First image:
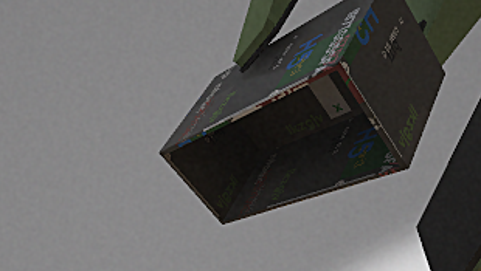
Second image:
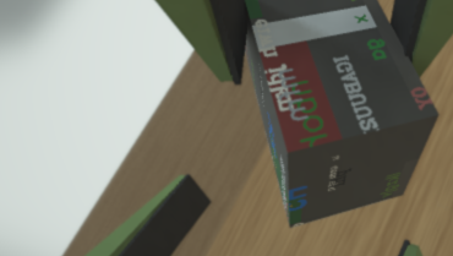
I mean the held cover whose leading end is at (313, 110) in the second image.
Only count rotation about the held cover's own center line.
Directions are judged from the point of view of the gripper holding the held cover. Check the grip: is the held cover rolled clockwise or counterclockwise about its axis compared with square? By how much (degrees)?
16 deg counterclockwise
